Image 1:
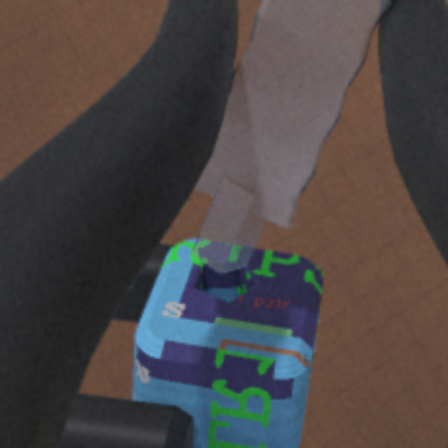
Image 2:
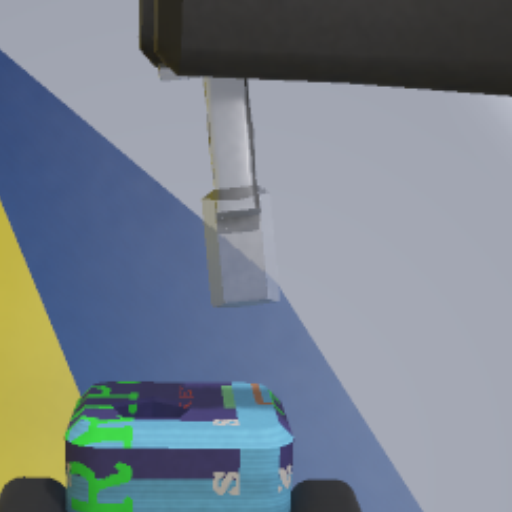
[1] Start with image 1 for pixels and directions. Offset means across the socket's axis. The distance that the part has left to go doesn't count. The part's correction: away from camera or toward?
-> Away from the camera.
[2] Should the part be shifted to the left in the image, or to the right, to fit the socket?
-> It should be shifted to the right.
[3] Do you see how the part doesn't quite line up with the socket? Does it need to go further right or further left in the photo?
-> It needs to go further right.
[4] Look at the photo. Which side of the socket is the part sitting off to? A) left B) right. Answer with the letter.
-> A
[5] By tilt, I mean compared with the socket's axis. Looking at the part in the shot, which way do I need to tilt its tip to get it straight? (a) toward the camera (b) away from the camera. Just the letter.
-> b
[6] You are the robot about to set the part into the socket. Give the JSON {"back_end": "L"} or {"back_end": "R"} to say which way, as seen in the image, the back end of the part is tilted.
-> {"back_end": "R"}
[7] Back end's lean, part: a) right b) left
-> a
